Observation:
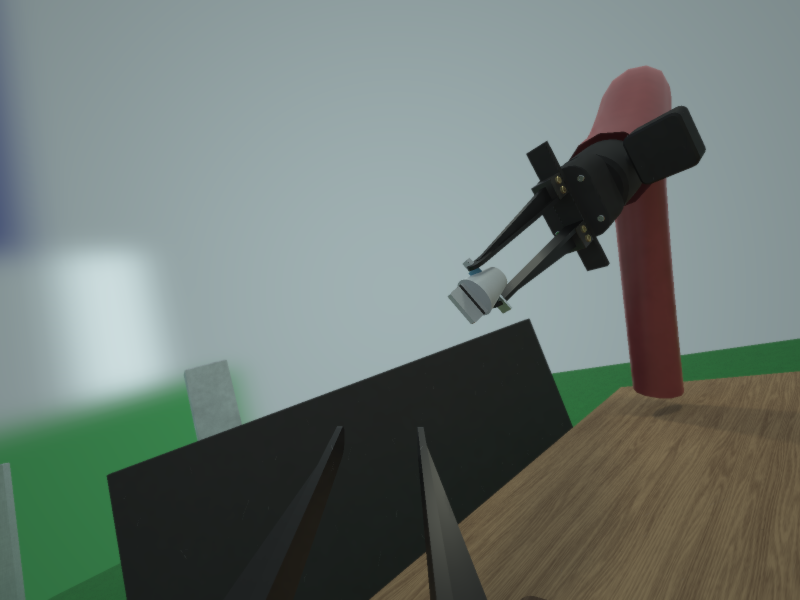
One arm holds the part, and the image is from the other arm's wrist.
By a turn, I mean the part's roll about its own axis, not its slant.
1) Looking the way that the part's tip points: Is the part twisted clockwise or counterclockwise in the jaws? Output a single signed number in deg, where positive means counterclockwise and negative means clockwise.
-16.1

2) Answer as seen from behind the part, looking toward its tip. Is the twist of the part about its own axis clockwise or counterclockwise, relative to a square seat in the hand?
clockwise

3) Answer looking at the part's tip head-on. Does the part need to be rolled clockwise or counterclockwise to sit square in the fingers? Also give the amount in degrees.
clockwise, 16.1 degrees

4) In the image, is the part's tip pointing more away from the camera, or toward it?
toward

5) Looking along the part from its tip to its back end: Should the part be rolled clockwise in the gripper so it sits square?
yes
